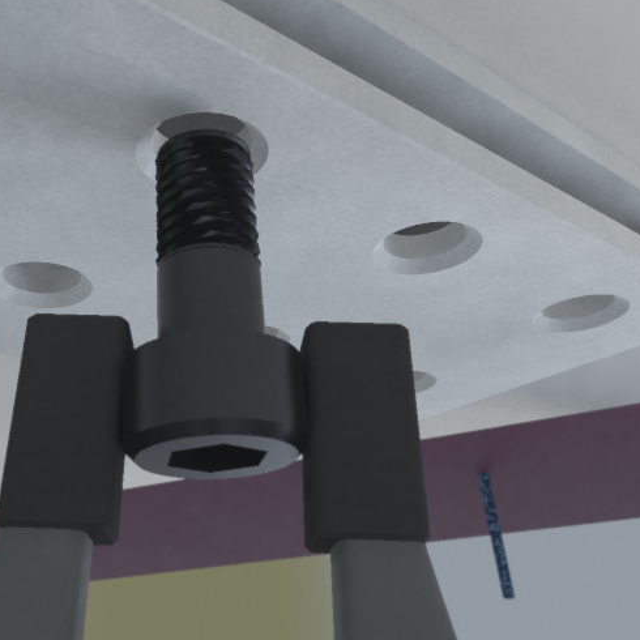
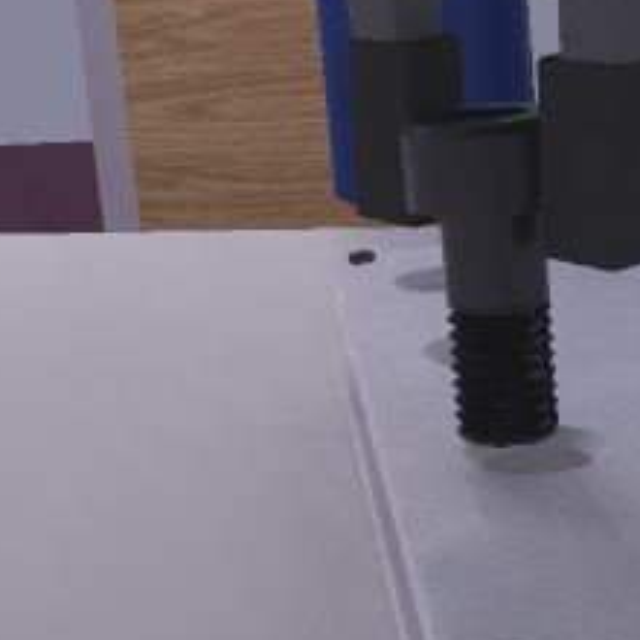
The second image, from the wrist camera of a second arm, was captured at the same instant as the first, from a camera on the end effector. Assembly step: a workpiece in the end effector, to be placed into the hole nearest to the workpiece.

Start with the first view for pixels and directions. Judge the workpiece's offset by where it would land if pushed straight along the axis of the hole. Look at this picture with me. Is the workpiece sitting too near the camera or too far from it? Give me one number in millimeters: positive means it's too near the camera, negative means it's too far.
+4.2 mm
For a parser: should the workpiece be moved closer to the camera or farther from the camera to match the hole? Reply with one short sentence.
It should be moved farther from the camera.
